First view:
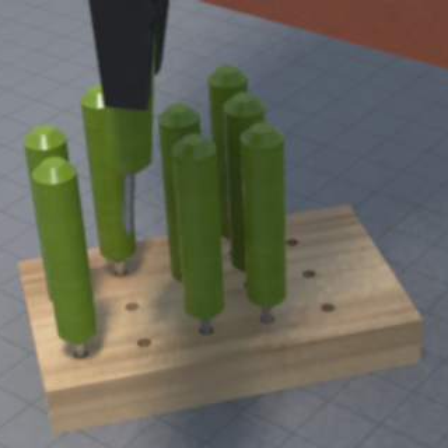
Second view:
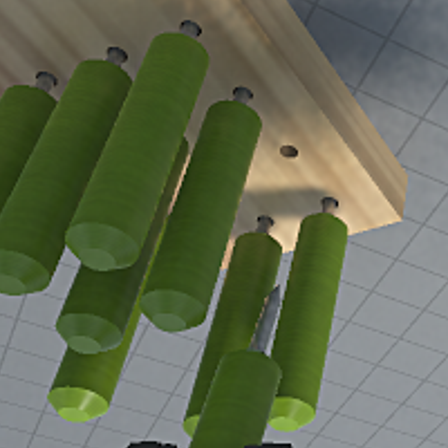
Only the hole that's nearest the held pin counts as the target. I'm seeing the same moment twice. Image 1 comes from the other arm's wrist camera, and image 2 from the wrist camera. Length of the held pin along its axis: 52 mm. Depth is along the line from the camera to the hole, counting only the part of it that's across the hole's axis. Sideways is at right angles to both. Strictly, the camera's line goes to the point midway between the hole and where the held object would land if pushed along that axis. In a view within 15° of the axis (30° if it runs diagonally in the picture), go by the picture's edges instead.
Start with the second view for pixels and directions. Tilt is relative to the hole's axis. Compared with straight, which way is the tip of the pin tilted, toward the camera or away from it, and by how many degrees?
Away from the camera, 5°

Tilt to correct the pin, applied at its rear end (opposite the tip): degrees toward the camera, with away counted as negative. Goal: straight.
-5°
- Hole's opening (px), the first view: (144, 342)
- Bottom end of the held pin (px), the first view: (128, 235)
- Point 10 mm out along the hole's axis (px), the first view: (139, 301)
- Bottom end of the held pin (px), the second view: (278, 285)
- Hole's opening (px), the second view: (288, 151)
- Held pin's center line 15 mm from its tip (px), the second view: (251, 367)
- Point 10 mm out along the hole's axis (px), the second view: (277, 197)
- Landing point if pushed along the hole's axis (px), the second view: (309, 152)
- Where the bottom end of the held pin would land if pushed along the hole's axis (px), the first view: (140, 353)
